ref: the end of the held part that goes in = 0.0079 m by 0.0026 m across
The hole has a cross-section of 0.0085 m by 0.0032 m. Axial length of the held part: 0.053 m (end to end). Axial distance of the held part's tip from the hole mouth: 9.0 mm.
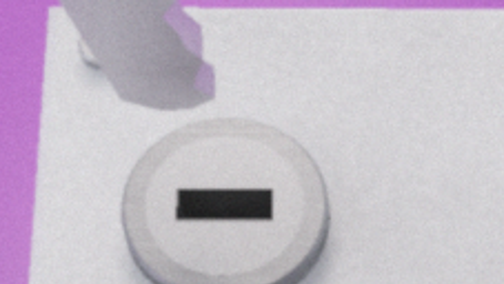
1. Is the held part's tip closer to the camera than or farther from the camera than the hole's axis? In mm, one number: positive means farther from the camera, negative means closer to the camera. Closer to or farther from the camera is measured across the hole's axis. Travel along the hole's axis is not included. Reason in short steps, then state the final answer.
Tip at [174, 94], hole at [224, 204]
Gap along the axis ≈ 9.0 mm
Pushed straight in, it lands at [188, 153]
Its miss has a component of 57.0 px farther from the camera
Scale that way ≈ 9.91 px/mm
Offset = 57.0 / 9.91 = 5.8 mm
Answer: +5.8

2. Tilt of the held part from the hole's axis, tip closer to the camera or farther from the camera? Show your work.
If it were straight, the held part would be seen about 35° from end-on
It's seen about 19° from end-on
Its tail end leans 35 - 19 = 16° closer to the camera, so its tip points farther from the camera
Answer: farther

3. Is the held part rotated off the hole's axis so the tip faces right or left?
right
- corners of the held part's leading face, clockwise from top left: [160, 79], [188, 78], [189, 110], [161, 110]
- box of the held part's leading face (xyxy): [160, 78, 189, 110]
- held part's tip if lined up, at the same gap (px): [213, 148]
